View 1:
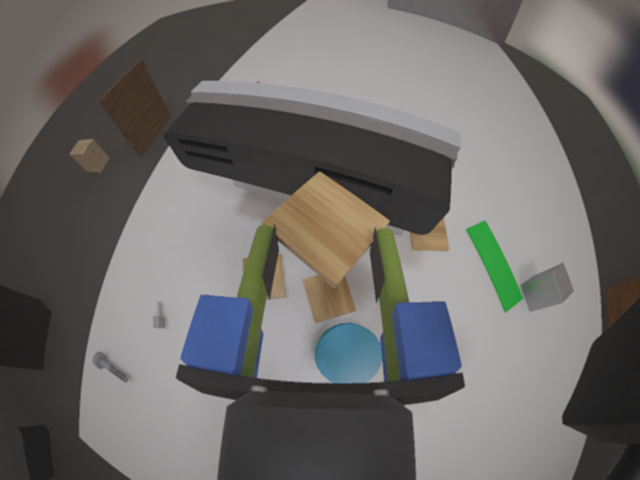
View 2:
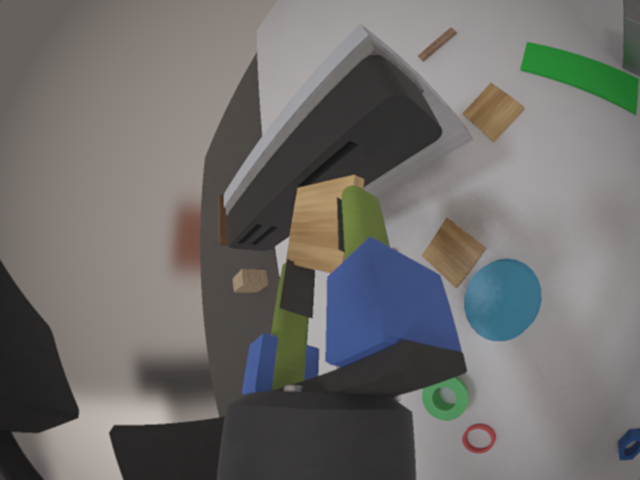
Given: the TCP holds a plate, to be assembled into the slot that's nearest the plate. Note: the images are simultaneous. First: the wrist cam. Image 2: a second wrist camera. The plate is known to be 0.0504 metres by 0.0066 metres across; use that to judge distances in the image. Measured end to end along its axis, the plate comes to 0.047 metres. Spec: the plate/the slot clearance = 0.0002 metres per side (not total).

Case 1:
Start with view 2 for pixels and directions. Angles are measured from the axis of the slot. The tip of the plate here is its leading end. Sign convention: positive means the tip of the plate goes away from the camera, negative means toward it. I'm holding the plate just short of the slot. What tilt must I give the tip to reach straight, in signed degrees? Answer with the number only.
13
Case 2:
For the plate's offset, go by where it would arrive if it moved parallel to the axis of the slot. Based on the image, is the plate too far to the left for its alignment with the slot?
Yes
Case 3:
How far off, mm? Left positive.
1.0 mm
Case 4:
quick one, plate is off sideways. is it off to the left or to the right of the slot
to the left
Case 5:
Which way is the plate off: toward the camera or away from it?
Toward the camera, 5.8 mm.
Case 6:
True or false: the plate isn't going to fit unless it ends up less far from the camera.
False
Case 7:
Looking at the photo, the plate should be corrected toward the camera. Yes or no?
No
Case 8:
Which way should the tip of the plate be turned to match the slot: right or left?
Left
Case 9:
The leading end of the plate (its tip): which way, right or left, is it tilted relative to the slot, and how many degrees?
Right, 18°
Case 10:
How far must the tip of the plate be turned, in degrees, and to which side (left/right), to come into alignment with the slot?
18 degrees, left
